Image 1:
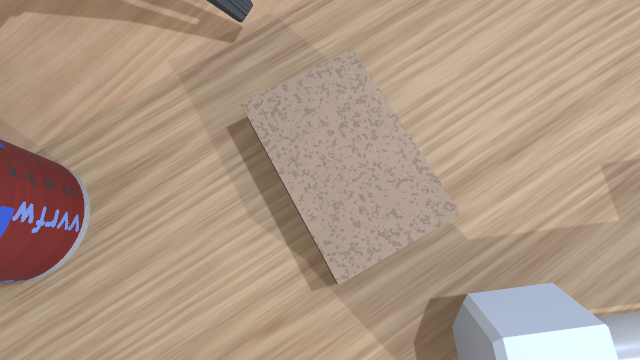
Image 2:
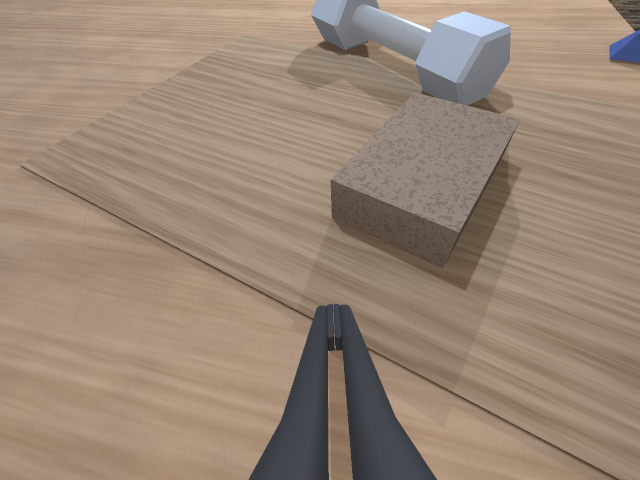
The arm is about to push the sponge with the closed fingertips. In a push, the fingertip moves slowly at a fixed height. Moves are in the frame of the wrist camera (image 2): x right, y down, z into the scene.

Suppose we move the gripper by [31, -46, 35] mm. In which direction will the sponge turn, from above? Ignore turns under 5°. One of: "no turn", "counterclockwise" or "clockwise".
no turn
